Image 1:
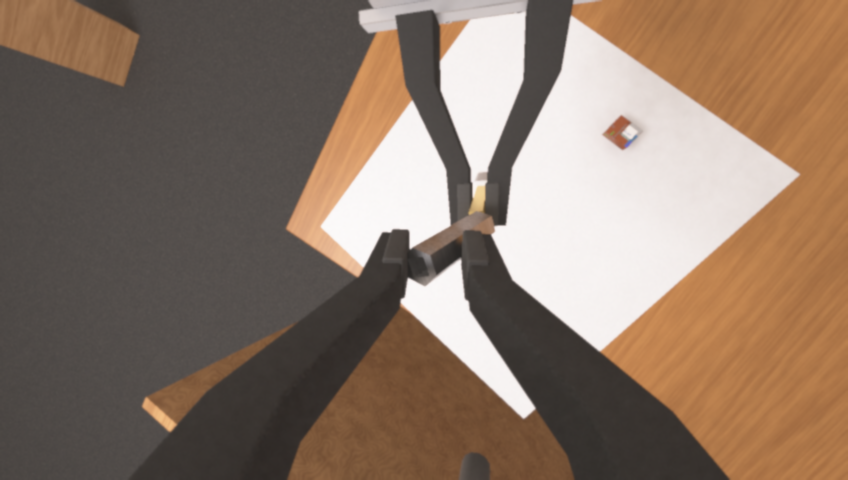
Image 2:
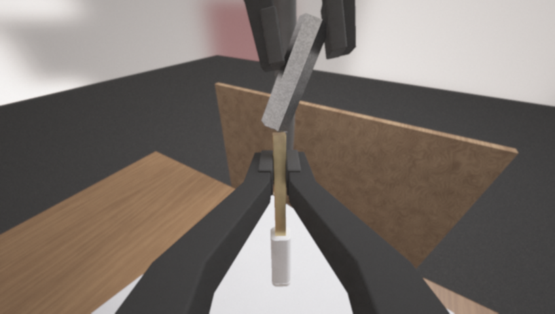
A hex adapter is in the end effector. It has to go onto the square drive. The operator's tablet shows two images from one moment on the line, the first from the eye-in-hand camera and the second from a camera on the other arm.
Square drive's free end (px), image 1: (476, 218)
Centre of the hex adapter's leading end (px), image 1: (481, 225)
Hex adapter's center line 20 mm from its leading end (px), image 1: (459, 240)
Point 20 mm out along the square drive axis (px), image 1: (472, 233)
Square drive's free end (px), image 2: (279, 133)
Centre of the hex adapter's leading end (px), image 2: (274, 126)
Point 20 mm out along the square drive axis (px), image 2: (278, 90)
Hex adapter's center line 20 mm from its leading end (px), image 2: (289, 86)
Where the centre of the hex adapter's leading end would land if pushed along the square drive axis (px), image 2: (274, 132)
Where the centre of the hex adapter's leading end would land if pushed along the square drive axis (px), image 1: (481, 223)
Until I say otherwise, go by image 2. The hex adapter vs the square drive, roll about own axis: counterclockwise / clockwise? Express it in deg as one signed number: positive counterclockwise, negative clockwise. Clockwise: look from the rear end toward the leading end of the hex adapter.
15
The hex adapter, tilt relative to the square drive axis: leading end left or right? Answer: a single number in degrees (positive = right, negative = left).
-22
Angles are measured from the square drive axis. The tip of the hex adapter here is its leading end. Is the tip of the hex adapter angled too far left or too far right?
Too far left
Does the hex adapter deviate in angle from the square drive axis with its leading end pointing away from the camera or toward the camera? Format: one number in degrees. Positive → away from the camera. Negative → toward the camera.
0
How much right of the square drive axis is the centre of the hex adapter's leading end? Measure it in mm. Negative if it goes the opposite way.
-2.4
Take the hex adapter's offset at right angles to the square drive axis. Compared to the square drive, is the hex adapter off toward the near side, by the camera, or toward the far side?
Toward the far side, 2.5 mm.
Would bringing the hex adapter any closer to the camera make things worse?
No
